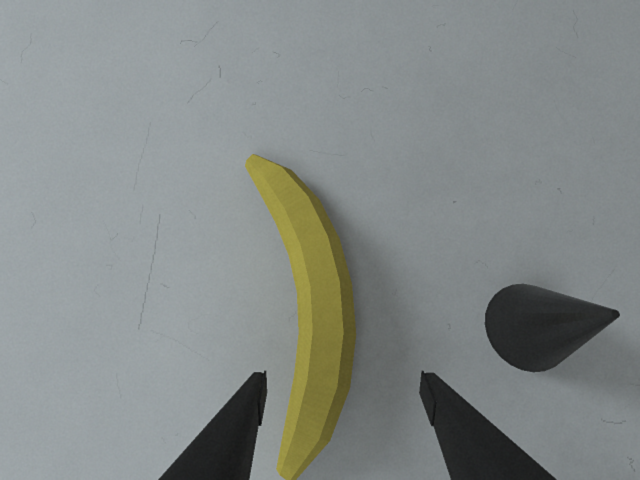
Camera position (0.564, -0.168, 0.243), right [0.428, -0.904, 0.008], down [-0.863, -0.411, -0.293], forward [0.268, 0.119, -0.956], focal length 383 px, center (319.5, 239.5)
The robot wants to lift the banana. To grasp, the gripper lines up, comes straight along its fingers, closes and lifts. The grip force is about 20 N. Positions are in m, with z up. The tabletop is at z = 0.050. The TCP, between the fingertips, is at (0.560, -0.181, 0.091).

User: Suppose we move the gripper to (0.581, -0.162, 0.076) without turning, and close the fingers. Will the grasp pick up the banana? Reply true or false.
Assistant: false

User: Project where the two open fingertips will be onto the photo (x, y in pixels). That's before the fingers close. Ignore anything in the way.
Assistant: (254, 311) and (386, 312)

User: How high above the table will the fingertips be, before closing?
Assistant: 0.026 m

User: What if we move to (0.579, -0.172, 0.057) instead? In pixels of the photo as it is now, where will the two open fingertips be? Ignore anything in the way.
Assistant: (277, 330) and (397, 331)

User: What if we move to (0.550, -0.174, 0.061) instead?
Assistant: (250, 393) and (379, 394)

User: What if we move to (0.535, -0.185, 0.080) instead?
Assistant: (247, 448) and (397, 448)
